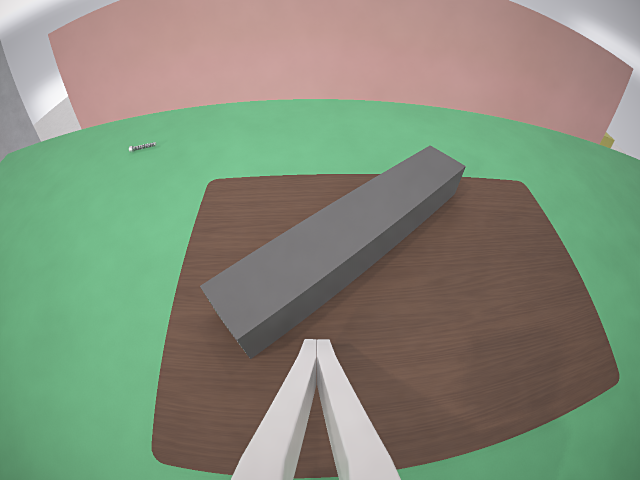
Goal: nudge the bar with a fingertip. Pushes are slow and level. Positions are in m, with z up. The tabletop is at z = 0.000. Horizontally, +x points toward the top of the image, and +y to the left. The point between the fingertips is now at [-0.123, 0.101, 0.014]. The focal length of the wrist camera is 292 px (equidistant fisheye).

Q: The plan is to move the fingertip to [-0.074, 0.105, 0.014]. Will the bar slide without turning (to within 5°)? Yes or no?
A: No

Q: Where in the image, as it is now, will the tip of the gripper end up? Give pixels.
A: [309, 271]

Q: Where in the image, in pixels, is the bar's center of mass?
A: [363, 227]

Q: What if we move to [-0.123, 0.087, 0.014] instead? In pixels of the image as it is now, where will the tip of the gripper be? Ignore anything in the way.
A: [345, 353]

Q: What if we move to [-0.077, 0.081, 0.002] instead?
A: [349, 285]

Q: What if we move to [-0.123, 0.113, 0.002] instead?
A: [293, 359]
